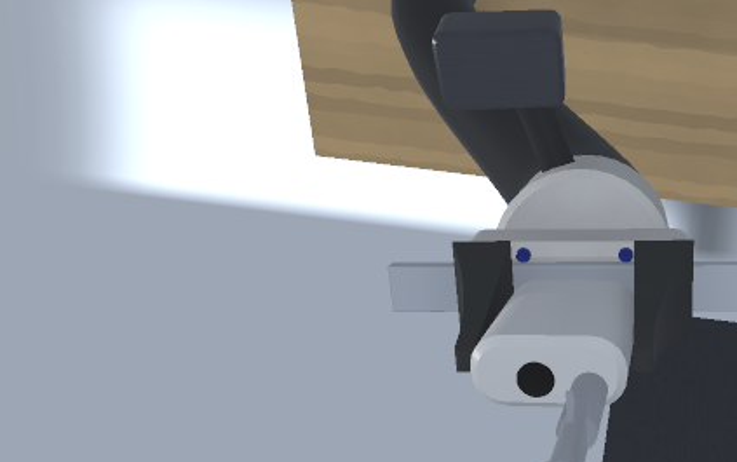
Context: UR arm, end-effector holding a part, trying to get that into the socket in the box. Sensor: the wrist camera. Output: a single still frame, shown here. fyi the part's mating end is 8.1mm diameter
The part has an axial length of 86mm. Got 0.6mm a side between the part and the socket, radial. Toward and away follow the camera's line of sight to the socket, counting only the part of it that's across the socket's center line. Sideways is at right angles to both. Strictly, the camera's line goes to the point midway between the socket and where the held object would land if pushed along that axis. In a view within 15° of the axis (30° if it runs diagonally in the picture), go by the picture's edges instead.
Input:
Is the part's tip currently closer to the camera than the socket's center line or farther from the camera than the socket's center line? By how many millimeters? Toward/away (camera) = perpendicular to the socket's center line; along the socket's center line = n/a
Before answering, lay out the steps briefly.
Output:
Tip at (589, 388), socket at (535, 379)
Gap along the axis ≈ 13.9 mm
Pushed straight in, it lands at (596, 363)
Its miss has a component of 36.5 px closer to the camera
Scale that way ≈ 3.75 px/mm
Offset = 36.5 / 3.75 = 9.7 mm
So: 9.7 mm closer
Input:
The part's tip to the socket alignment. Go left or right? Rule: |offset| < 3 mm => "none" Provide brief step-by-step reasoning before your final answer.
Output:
Tip at (589, 388), socket at (535, 379)
Gap along the axis ≈ 13.9 mm
Pushed straight in, it lands at (596, 363)
Its miss has a component of 51.9 px right
Scale that way ≈ 4.15 px/mm
Offset = 51.9 / 4.15 = 12.5 mm
So: Left
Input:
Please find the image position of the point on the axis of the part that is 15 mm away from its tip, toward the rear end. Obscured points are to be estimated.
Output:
(580, 419)
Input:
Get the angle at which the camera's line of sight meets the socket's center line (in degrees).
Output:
27
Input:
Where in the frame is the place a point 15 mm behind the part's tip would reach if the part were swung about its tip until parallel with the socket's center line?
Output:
(580, 421)
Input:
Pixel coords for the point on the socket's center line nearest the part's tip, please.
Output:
(523, 406)
